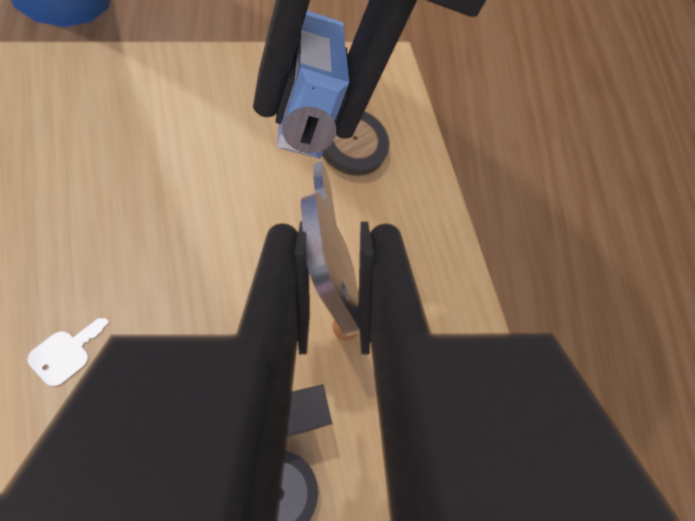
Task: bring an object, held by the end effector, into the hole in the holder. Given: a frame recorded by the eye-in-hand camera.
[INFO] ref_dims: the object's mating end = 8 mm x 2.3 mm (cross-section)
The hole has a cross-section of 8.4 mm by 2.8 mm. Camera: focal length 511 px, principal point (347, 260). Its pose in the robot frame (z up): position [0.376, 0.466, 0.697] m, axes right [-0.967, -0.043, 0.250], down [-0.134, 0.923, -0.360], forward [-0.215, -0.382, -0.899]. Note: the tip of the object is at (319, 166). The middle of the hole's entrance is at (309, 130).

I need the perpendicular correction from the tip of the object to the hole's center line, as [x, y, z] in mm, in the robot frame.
[3.0, -0.8, 2.2]
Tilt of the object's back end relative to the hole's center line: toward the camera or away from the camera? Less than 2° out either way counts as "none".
none
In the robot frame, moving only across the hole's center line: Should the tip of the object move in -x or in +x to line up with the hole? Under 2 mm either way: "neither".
+x
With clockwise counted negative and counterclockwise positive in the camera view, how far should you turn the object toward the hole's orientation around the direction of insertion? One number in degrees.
-38°
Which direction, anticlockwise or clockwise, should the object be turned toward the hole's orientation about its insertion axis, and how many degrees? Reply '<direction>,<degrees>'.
clockwise,38
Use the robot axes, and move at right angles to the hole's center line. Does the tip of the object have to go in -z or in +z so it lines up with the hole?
+z
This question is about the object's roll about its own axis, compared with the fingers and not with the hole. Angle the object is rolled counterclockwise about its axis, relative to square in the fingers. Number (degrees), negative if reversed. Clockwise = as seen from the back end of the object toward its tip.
20
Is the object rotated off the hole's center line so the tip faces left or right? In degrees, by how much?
Left, 4°
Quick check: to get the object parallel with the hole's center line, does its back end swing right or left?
Left
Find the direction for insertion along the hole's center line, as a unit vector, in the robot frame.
[0.00, -0.93, -0.36]
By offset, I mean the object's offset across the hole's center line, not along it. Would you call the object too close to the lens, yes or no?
No
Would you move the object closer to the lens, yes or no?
Yes
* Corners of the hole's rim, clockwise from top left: (308, 115), (319, 118), (309, 145), (299, 142)
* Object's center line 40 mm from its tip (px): (337, 293)
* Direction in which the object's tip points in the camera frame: [-0.12, -0.75, 0.65]
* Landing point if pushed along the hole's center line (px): (318, 140)
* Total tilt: 5°
